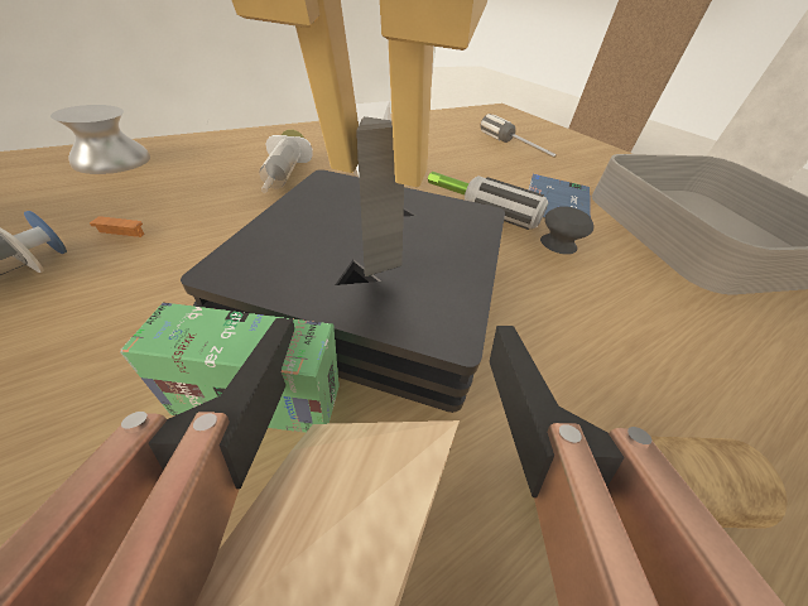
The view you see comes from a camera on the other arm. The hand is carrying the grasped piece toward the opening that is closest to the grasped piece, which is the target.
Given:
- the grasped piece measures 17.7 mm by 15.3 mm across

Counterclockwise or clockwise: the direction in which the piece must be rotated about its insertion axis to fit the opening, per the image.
clockwise
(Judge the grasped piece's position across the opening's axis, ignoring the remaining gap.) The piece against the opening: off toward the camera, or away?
toward the camera
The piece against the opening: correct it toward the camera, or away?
away
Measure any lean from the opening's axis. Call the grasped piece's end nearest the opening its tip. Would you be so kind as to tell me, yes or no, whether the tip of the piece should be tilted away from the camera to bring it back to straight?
Yes
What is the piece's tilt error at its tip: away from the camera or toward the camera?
The tip is off by 5° toward the camera.
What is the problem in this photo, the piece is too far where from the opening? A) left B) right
B
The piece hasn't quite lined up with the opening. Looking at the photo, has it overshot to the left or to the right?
It has overshot to the right.
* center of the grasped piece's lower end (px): (378, 267)
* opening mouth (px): (356, 274)
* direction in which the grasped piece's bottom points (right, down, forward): [-0.03, 0.78, 0.63]
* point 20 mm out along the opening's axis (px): (355, 236)
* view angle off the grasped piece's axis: 57°
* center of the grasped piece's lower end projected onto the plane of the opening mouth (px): (377, 278)
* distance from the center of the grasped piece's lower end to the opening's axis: 9.7 mm
